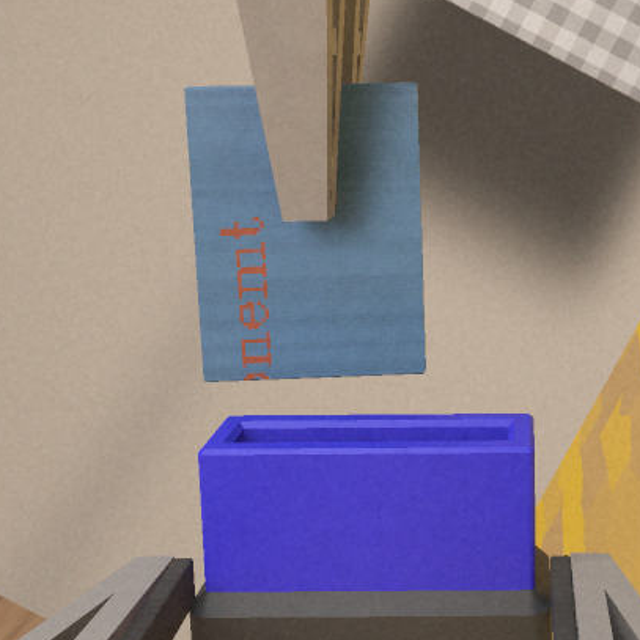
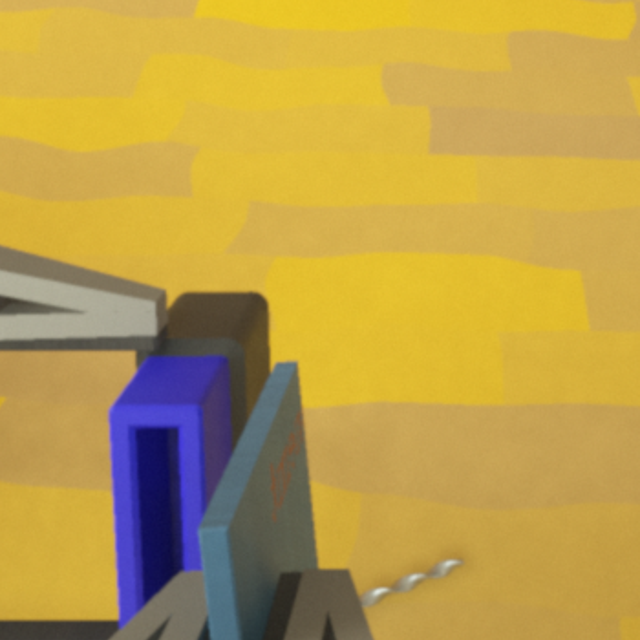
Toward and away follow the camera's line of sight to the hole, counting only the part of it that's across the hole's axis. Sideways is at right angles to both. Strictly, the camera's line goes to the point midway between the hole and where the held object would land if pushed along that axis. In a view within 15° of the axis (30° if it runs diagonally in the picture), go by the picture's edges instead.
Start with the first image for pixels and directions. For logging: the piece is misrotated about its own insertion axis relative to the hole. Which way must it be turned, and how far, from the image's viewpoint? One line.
clockwise 4 degrees
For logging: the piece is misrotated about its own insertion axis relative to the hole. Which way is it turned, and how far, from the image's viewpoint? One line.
counterclockwise 4 degrees
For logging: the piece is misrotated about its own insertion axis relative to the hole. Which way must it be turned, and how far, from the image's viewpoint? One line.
clockwise 4 degrees
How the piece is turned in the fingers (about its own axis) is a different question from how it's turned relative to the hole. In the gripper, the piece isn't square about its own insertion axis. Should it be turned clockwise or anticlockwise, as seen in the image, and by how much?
clockwise, 4°
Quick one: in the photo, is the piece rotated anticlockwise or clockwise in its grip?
It's rotated anticlockwise in its grip.
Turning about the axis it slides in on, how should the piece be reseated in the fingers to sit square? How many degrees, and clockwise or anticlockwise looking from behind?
4 degrees clockwise
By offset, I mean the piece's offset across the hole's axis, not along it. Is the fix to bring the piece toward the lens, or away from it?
Toward the lens, 15.3 mm.
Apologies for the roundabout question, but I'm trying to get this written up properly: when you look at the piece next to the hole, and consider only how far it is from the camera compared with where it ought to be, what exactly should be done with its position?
Move it closer to the camera
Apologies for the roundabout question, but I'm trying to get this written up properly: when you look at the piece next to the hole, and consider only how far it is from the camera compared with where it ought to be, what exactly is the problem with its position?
It's too far from the camera
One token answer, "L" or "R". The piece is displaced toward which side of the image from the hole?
L
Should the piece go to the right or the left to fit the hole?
It should go to the right.
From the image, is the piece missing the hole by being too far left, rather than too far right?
Yes
